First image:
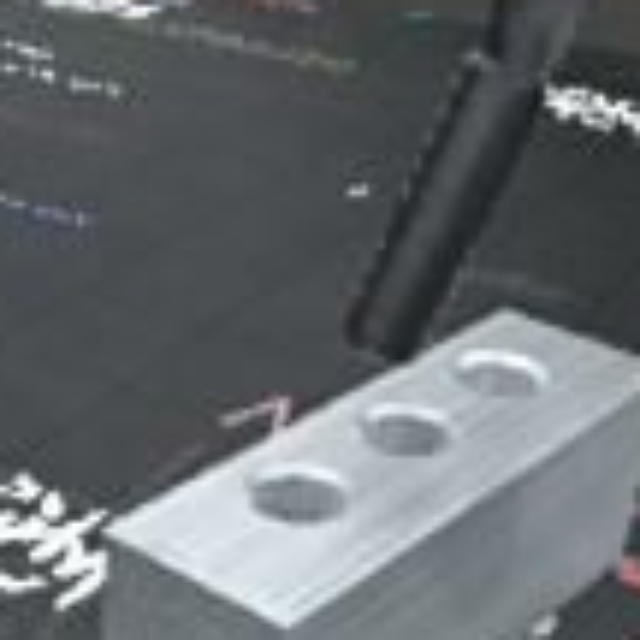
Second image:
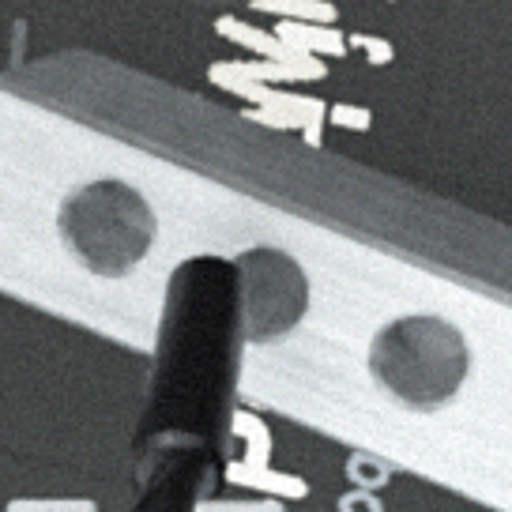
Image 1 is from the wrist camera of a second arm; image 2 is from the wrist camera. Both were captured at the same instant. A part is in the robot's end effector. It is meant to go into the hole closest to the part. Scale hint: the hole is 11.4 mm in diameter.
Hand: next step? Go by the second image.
Swing the part's rear end 10 deg left and 17 deg up in the image, pivoting on its leading end. Shift the part 3.4 mm right and 3.8 mm down in the image. Then push it straight in.
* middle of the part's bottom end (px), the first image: (377, 350)
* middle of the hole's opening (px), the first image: (406, 429)
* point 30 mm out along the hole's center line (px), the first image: (435, 189)
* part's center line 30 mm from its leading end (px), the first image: (495, 103)
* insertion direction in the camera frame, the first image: [-0.04, 0.79, 0.61]
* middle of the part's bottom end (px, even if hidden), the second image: (209, 286)
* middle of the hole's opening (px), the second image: (262, 293)
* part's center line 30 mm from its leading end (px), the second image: (181, 451)
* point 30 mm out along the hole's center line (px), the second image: (193, 371)
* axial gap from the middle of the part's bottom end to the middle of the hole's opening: 11.3 mm
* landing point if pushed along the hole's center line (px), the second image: (234, 261)
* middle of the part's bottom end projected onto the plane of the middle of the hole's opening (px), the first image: (368, 435)
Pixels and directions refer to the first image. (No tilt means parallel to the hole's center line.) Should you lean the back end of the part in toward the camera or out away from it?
toward
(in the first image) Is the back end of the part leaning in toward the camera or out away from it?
away
